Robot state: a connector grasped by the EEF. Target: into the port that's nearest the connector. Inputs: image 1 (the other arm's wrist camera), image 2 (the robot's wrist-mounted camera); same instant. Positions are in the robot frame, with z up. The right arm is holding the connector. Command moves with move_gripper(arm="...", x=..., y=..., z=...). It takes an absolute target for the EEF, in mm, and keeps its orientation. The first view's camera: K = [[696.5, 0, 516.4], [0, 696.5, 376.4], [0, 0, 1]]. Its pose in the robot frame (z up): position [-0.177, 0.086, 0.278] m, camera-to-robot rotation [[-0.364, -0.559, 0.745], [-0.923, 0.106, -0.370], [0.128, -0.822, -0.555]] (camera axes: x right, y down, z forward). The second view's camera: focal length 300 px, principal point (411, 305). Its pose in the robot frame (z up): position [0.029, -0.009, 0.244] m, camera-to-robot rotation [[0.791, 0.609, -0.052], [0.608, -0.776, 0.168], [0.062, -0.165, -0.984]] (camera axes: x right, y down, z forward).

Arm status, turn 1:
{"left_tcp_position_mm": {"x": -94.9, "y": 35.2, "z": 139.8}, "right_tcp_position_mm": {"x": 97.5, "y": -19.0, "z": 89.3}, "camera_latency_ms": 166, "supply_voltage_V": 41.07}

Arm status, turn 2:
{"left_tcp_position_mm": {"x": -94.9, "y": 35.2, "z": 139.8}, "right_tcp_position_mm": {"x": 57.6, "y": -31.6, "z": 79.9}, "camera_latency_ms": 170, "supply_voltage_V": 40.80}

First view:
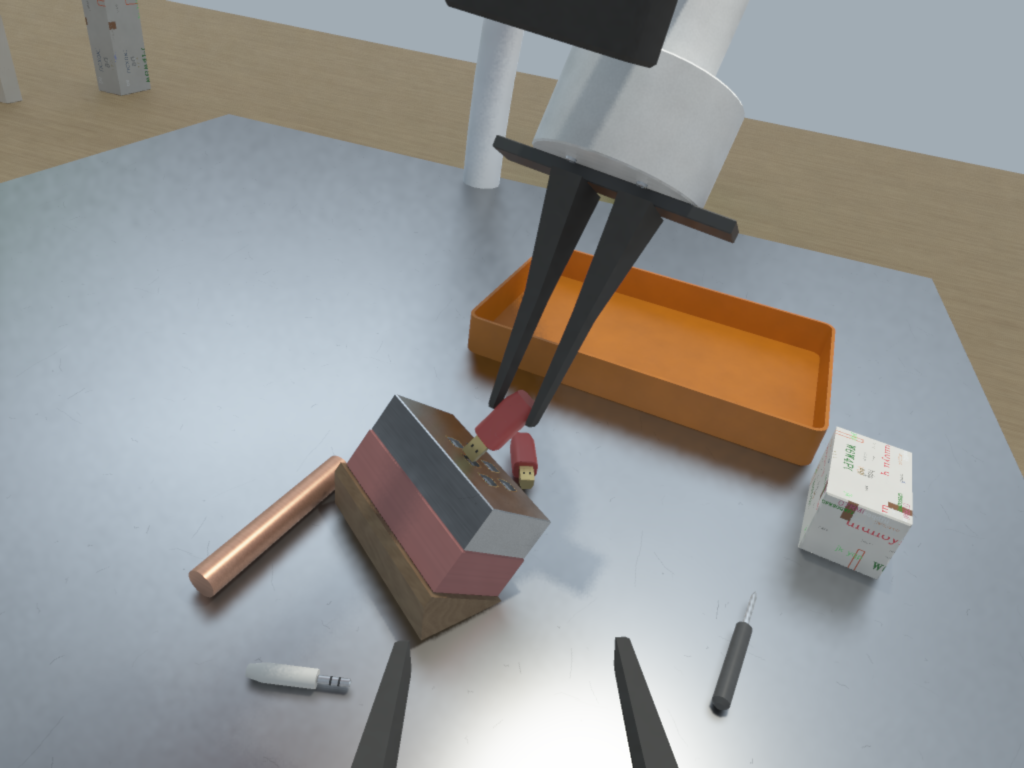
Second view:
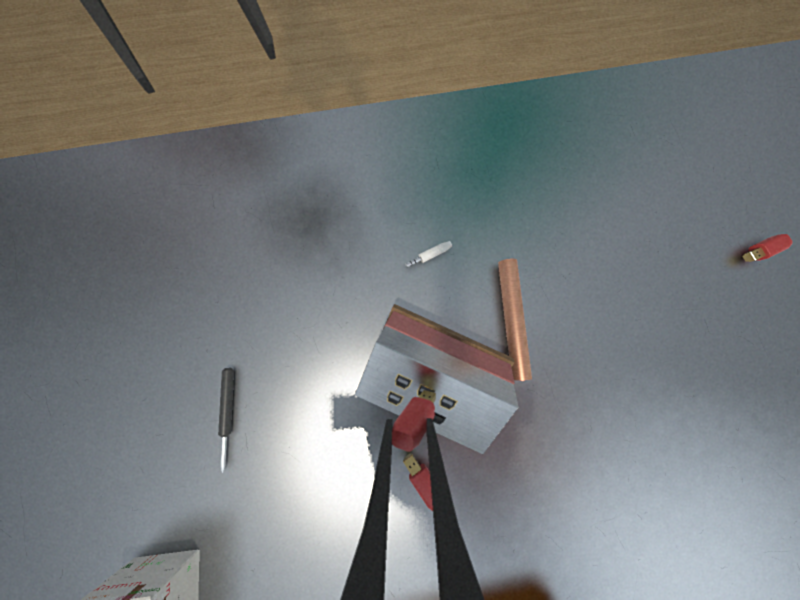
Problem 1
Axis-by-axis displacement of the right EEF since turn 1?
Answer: {"x": -39.9, "y": -12.6, "z": -9.4}
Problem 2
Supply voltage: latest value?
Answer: 40.80 V
